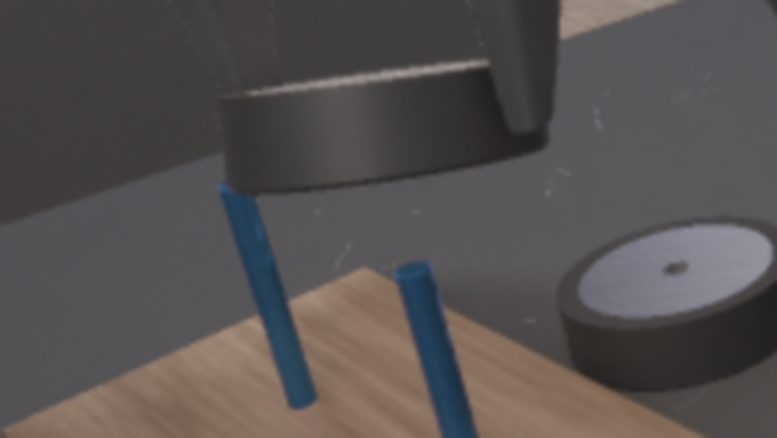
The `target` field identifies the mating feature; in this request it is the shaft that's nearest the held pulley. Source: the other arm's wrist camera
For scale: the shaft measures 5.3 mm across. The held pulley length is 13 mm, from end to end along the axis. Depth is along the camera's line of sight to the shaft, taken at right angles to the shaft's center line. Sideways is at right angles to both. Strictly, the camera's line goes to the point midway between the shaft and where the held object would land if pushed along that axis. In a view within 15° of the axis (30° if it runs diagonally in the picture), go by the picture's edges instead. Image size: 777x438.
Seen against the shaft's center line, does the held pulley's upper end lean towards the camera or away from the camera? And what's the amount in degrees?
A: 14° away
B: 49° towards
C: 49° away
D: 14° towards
A
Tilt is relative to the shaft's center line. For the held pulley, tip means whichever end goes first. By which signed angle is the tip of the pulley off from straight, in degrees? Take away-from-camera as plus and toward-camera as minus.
-14°
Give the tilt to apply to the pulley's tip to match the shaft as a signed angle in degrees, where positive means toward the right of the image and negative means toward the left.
+7°
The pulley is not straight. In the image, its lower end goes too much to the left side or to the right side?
left
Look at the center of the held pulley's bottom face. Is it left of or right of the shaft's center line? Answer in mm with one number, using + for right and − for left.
1.4
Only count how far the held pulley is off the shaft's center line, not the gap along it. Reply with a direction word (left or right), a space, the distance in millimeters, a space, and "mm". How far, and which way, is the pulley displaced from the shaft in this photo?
right 1.4 mm
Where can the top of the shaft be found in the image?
(412, 267)
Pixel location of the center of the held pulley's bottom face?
(394, 167)
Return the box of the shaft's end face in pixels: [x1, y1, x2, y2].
[393, 259, 430, 276]
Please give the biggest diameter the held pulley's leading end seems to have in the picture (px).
326 px
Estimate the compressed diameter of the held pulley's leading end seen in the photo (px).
25 px
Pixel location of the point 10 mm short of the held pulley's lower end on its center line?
(384, 97)
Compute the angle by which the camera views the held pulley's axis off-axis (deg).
85°
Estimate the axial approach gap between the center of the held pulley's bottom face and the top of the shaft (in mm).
14.2 mm
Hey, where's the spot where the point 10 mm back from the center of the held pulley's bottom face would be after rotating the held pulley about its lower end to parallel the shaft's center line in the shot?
(376, 101)
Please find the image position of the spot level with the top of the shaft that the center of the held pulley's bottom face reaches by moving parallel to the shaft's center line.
(420, 258)
